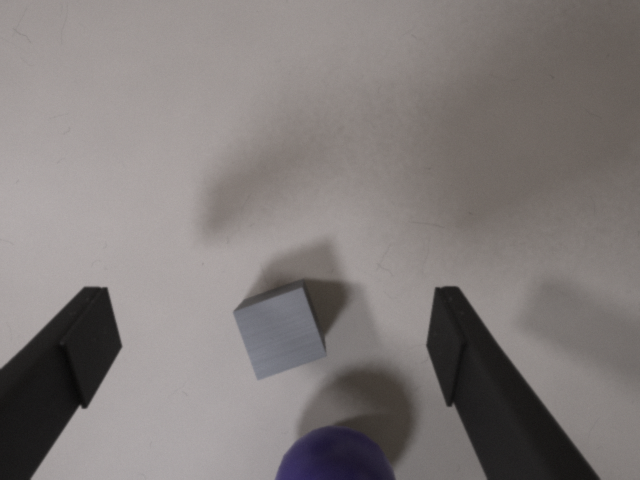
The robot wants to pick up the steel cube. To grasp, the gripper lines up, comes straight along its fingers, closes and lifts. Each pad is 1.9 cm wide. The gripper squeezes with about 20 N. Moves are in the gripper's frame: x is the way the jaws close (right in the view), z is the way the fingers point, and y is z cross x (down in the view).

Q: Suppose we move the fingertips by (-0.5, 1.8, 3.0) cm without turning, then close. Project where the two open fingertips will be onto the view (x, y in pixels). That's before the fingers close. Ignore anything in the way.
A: (145, 307) and (386, 307)

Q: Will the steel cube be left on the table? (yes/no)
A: no
